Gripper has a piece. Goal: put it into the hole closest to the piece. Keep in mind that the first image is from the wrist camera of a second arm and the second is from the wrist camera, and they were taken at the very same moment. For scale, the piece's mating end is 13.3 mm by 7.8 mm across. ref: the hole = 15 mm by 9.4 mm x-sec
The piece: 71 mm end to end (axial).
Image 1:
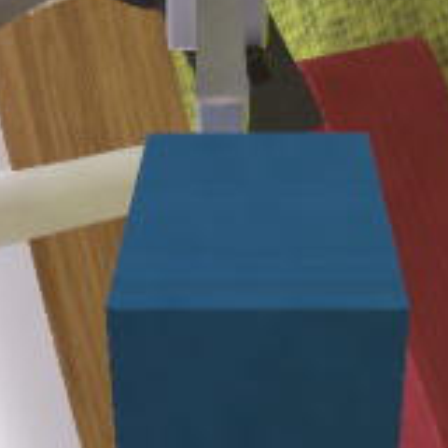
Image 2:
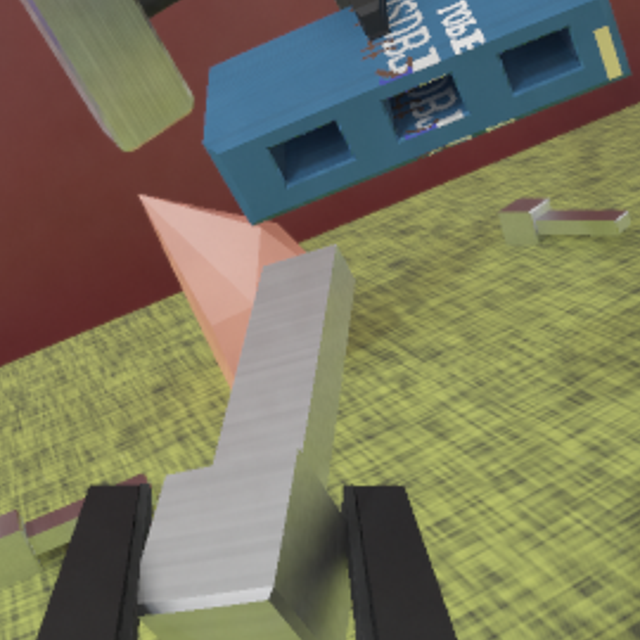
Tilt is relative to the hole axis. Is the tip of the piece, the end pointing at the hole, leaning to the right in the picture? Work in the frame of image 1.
Yes

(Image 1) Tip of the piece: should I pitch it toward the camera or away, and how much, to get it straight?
Toward, 9°

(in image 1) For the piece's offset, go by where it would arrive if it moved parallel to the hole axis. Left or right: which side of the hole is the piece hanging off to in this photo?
left

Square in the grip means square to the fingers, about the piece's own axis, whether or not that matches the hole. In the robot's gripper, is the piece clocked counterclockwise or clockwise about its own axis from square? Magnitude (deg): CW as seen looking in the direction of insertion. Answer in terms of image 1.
Counterclockwise, 27°
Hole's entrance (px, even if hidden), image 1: (251, 287)
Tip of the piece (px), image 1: (222, 139)
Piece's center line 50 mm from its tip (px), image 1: (217, 4)
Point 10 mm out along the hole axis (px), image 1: (251, 248)
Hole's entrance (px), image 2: (311, 154)
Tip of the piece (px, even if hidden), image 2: (309, 270)
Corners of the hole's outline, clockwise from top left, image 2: (268, 150), (335, 122), (353, 158), (287, 185)
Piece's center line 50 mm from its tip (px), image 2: (263, 507)
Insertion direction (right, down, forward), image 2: [-0.01, -0.58, 0.81]
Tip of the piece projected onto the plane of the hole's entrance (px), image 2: (298, 138)
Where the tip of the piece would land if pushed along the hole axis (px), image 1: (211, 282)
